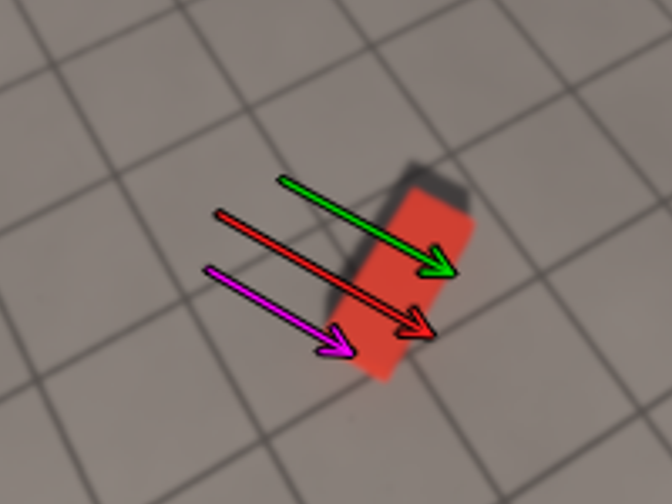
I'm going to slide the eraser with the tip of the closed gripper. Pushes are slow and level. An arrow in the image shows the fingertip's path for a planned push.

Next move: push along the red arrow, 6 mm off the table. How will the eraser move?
It slides, and turns counterclockwise by about 50° (seen from above).
